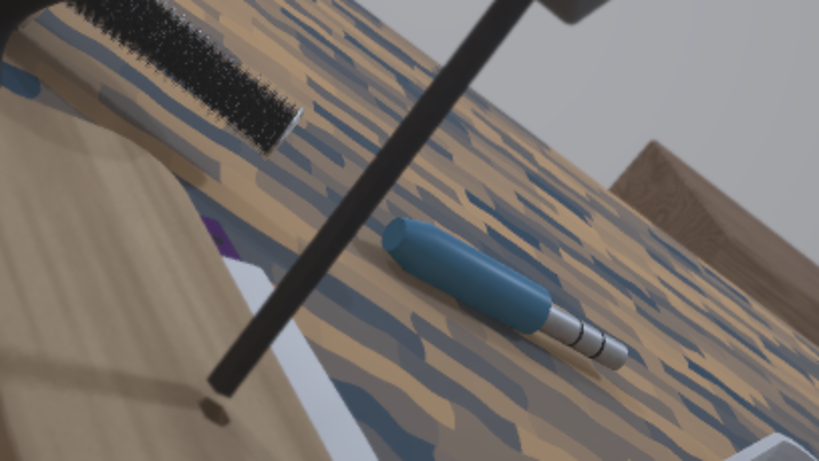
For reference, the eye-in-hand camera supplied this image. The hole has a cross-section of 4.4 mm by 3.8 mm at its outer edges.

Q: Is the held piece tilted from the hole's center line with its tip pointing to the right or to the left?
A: Right

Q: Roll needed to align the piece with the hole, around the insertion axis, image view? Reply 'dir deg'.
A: cw 14

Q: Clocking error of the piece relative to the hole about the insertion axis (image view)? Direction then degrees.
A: CCW 14 deg

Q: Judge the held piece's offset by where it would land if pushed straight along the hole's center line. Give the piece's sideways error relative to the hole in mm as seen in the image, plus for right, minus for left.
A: -1.3 mm

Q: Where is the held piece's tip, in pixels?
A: (219, 386)

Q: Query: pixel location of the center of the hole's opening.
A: (214, 411)

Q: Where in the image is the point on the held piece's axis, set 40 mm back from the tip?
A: (444, 91)

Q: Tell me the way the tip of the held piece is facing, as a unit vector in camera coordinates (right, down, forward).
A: [-0.60, 0.80, 0.09]

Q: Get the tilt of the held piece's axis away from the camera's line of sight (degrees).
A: 64°

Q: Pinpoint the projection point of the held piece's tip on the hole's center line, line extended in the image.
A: (225, 398)

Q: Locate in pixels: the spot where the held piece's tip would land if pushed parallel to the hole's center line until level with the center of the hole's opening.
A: (208, 399)

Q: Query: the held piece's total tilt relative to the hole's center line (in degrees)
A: 3°
